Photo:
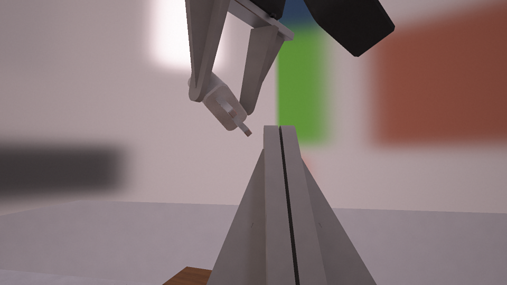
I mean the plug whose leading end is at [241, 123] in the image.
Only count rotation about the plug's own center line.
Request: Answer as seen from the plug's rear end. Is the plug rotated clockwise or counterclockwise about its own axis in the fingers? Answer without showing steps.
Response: Counterclockwise
